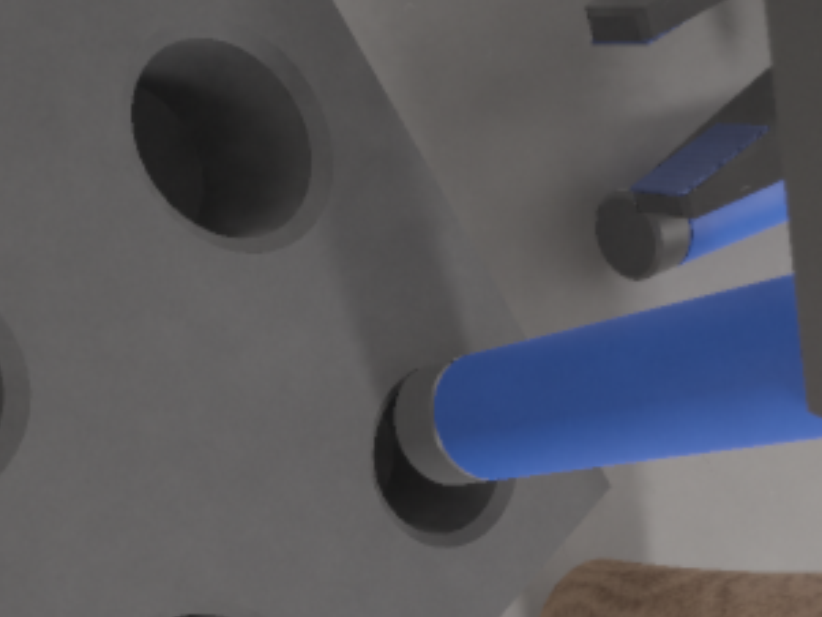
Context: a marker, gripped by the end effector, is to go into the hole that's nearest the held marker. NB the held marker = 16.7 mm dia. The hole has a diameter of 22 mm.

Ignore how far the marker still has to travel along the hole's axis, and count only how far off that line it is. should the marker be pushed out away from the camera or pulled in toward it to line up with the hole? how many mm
pushed out away from the camera, 1.5 mm
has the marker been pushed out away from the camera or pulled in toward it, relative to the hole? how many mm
pulled in toward the camera, 1.5 mm
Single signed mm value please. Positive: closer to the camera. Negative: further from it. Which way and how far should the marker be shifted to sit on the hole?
-1.5
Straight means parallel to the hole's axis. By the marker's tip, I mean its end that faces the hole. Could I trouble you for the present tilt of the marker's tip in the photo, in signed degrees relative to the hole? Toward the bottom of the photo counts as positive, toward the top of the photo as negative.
+7°
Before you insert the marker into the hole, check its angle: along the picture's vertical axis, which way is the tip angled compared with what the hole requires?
Down
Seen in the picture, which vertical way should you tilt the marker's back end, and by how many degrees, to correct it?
Down, 7°
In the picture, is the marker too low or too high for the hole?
It's too high in the picture.
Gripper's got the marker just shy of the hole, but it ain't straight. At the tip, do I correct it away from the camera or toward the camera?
Toward
